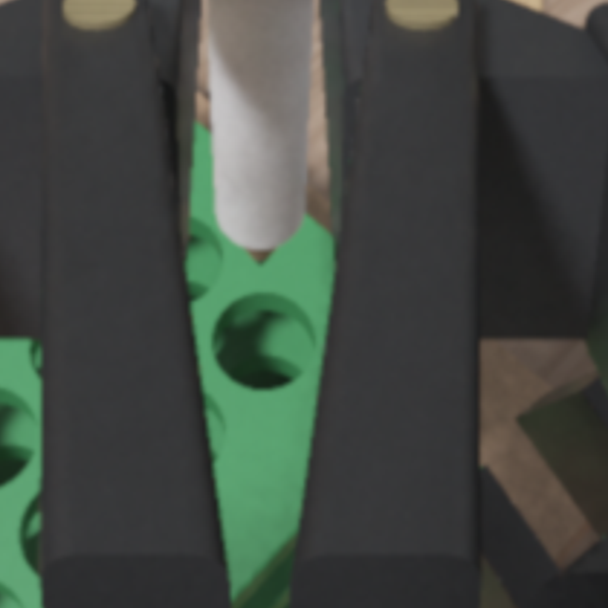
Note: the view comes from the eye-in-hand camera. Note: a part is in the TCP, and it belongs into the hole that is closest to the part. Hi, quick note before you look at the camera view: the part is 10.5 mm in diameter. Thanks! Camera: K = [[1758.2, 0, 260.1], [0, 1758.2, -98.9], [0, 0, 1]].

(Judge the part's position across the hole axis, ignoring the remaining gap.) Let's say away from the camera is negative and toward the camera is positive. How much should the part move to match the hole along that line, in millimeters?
-1.6 mm

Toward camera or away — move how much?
1.6 mm away from the camera.

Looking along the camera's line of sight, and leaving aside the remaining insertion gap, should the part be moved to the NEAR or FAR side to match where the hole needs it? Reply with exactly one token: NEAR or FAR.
FAR
